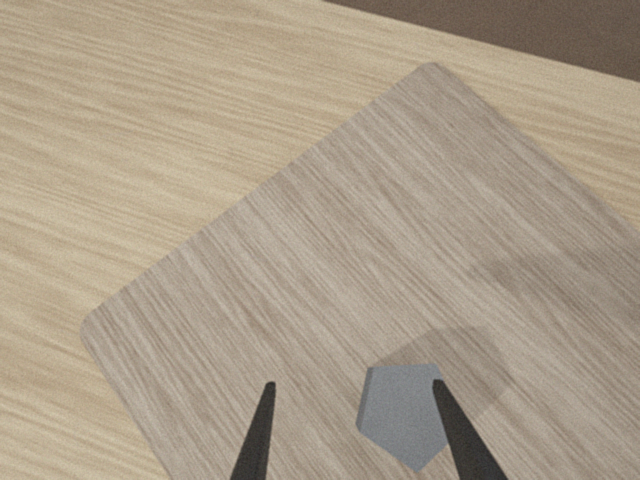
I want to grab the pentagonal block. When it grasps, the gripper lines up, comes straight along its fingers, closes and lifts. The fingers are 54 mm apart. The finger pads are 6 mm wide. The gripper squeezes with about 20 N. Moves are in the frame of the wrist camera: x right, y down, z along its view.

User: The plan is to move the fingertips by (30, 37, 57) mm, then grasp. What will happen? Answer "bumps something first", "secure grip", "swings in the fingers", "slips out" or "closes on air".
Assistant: secure grip

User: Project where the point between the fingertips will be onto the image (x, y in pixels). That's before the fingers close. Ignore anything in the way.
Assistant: (405, 419)
